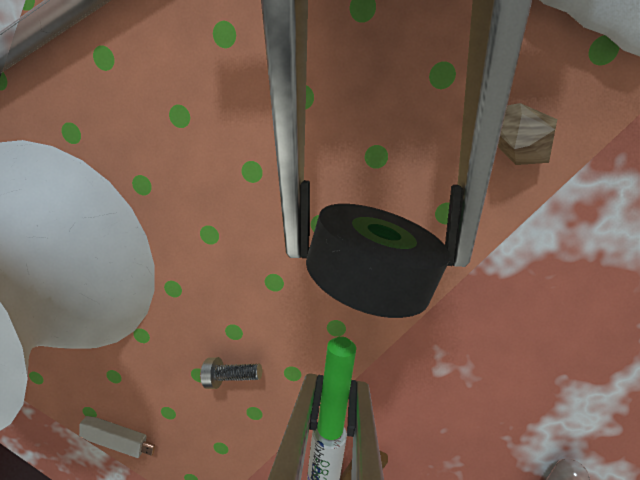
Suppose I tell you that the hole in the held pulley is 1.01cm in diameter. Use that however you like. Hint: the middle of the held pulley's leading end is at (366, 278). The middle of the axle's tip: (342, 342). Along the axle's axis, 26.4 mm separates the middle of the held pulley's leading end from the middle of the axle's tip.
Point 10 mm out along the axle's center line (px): (346, 317)
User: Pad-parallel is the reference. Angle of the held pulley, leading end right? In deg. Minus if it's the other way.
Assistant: -15
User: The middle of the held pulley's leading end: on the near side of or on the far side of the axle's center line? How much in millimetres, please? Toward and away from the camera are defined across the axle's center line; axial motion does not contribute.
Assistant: Near side, 1.7 mm
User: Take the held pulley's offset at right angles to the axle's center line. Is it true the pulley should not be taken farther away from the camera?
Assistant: No
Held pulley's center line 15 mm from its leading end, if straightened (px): (374, 233)
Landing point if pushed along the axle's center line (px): (355, 347)
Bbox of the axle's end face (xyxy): [333, 336, 351, 347]
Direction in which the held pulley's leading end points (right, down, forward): [-0.26, 0.87, 0.42]
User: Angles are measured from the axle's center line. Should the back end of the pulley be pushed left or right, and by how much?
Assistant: Left, 10°
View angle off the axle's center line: 51°
